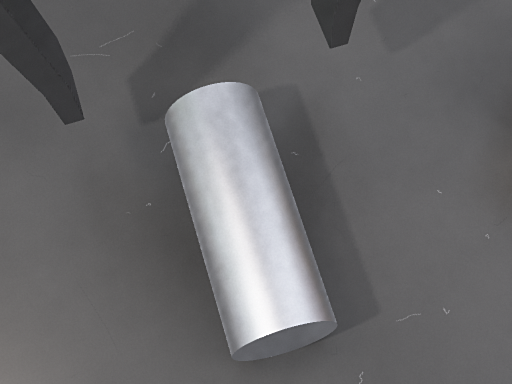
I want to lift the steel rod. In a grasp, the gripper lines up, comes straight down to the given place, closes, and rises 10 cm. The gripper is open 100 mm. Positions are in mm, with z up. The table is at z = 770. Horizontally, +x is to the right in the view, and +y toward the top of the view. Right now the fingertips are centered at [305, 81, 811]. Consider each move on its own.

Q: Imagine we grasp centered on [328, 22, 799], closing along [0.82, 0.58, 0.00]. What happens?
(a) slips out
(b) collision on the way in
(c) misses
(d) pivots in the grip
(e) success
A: a

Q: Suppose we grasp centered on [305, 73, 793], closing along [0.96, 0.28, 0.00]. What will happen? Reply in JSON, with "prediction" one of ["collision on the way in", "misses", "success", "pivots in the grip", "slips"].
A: {"prediction": "slips"}

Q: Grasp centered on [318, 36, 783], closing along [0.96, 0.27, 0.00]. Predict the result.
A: It's held firmly, and lifts cleanly.

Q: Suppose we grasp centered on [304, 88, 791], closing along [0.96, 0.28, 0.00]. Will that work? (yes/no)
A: no

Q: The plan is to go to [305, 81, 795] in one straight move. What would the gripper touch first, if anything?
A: Nothing

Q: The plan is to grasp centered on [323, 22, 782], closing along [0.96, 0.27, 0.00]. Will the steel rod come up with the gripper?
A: Yes.

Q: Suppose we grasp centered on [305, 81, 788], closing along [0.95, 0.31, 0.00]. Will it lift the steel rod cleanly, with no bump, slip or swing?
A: No

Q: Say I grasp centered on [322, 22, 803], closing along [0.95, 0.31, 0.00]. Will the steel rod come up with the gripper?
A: No.

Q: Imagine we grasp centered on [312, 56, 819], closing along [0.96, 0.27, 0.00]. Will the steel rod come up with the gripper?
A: No.

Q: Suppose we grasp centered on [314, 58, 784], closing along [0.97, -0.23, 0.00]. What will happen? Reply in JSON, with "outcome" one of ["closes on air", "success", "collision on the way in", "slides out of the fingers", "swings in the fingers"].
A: {"outcome": "swings in the fingers"}
